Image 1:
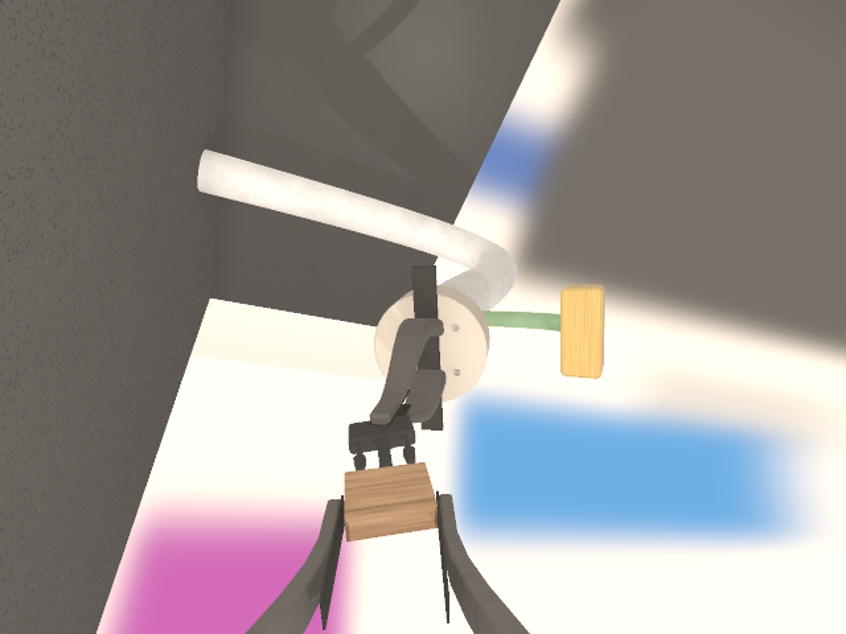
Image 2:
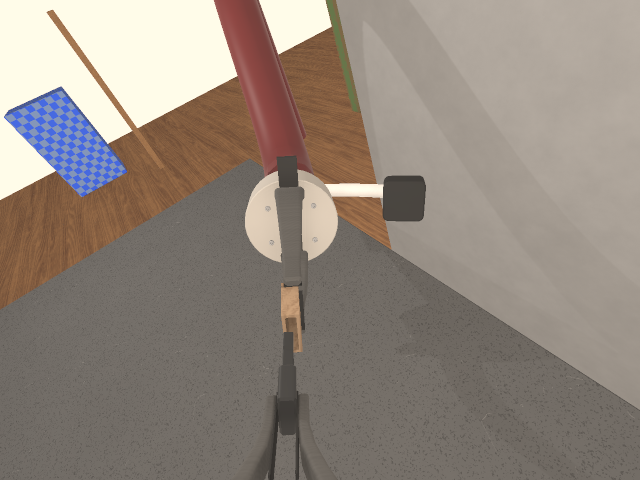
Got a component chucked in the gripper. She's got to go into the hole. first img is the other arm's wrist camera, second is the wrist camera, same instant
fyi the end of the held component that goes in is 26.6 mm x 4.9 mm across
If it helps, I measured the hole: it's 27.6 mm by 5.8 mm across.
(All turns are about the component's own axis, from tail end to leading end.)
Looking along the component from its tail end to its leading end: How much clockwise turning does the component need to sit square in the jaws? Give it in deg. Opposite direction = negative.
-2
